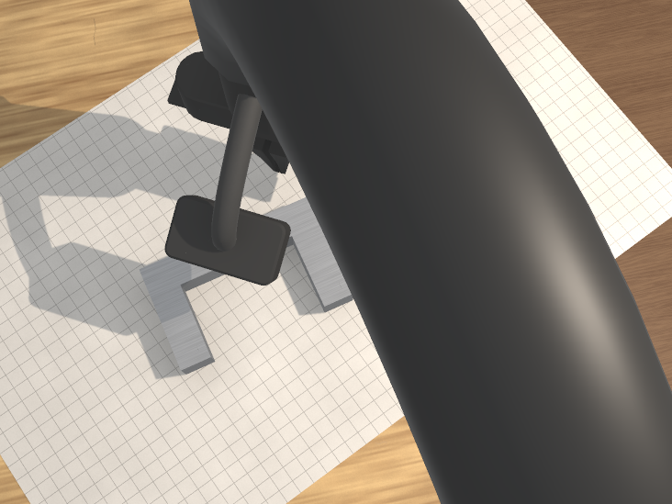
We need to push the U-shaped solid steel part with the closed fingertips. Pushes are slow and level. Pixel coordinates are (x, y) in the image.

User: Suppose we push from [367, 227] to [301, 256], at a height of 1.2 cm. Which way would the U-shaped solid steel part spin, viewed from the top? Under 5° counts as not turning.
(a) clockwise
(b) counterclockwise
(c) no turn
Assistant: c
